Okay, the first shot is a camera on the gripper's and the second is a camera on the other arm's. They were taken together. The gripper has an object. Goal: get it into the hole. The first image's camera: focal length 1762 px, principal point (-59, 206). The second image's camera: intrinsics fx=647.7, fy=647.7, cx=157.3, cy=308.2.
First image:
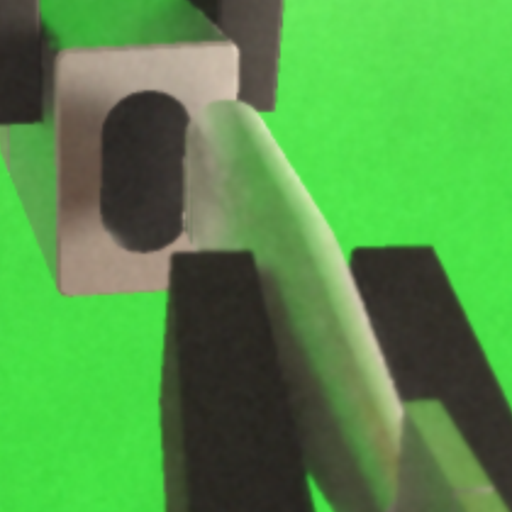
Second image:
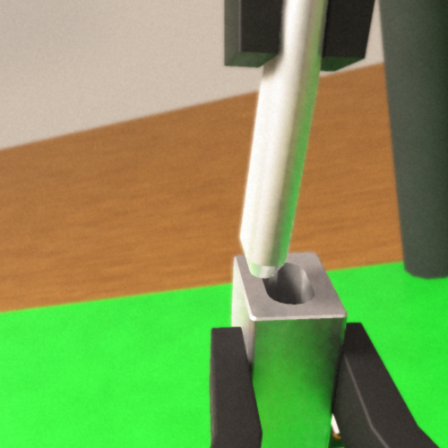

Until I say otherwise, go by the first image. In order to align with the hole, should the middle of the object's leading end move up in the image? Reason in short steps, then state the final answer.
Leading end at (217, 164), hole at (146, 172)
Gap along the axis ≈ 4.9 mm
Pushed straight in, it lands at (205, 149)
Its miss has a component of 22.0 px up in the image
Scale that way ≈ 9.72 px/mm
Offset = 22.0 / 9.72 = 2.3 mm
=> No
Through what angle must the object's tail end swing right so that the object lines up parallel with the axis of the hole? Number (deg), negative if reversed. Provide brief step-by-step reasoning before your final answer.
Leading end at (217, 164)
50 mm back along its center line: (330, 389)
If it were straight, that would be at (390, 386)
The difference has a component of 59.4 px left
At about 14.21 px/mm, that's 59.4 / 14.21 = 4.2 mm
Its tail end leans asin(4.2 / 50) = 5° that way, so its leading end points right
=> 5
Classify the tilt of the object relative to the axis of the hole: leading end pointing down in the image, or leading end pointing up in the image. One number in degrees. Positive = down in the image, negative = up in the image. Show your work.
Leading end at (217, 164)
50 mm back along its center line: (330, 389)
If it were straight, that would be at (390, 386)
The difference has a component of 1.5 px down in the image
At about 13.3 px/mm, that's 1.5 / 13.3 = 0.1 mm
Its tail end leans asin(0.1 / 50) = 0° that way
=> 0
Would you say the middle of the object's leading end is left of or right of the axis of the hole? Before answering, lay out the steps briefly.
Leading end at (217, 164), hole at (146, 172)
Gap along the axis ≈ 4.9 mm
Pushed straight in, it lands at (205, 149)
Its miss has a component of 57.9 px right
Scale that way ≈ 10.04 px/mm
Offset = 57.9 / 10.04 = 5.8 mm
=> Right
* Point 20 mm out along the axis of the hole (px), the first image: (192, 243)
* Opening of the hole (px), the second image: (286, 282)
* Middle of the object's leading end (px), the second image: (260, 266)
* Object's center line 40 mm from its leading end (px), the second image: (294, 42)
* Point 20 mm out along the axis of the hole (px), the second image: (294, 185)
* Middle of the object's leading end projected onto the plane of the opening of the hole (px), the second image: (258, 288)
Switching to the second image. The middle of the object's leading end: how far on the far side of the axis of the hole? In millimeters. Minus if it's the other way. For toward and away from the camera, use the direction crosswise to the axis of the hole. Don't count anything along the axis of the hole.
-3.3
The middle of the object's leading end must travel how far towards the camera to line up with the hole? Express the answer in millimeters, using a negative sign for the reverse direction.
-3.3
